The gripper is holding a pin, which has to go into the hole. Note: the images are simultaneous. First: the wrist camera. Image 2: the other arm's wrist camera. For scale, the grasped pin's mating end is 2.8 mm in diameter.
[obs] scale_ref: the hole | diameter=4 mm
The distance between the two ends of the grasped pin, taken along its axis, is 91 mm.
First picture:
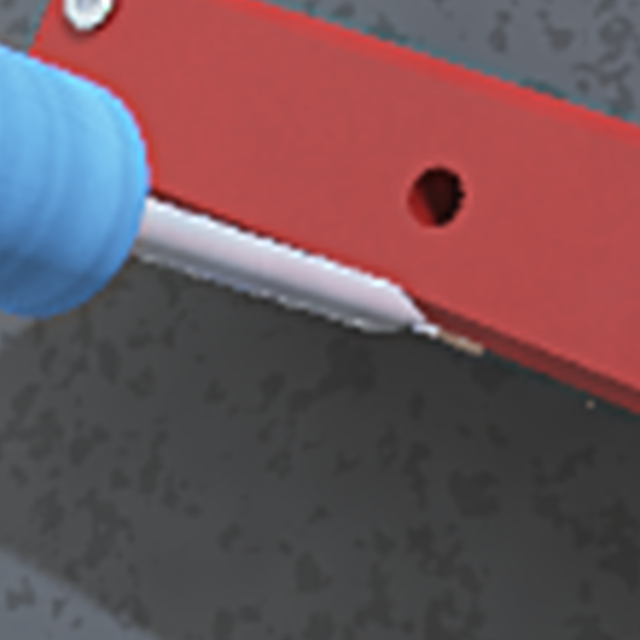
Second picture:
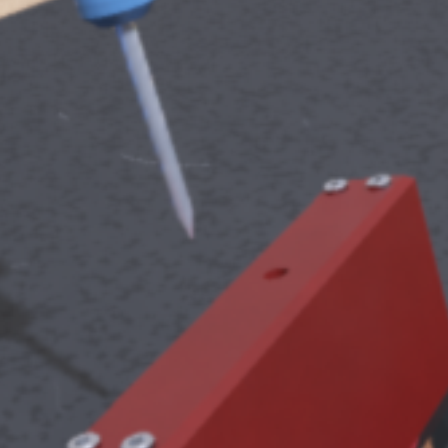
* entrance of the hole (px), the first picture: (435, 197)
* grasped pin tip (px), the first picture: (420, 319)
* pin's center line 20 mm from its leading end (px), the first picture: (230, 256)
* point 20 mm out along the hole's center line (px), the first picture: (267, 125)
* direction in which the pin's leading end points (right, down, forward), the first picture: [0.56, 0.23, 0.79]
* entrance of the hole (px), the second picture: (276, 273)
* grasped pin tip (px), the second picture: (191, 238)
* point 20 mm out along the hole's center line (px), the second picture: (239, 149)
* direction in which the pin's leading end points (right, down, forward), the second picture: [0.25, 0.91, 0.34]
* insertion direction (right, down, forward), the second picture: [0.25, 0.91, 0.34]
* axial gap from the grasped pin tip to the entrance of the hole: 10.1 mm
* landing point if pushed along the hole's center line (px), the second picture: (211, 300)
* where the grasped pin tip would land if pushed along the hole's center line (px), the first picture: (499, 345)
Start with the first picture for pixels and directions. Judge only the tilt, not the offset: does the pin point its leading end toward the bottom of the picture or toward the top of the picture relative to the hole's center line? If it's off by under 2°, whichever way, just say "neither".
neither
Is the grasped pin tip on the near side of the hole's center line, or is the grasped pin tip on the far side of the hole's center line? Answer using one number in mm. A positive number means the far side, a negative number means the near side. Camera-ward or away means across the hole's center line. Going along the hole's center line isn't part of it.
-7.9
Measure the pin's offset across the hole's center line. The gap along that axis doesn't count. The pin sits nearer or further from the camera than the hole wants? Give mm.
Nearer, 7.9 mm.
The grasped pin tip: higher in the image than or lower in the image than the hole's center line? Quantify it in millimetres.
lower, 7.2 mm
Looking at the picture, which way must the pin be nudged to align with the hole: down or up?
Up
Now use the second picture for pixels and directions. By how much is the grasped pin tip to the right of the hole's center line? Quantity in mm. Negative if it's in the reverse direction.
-10.3
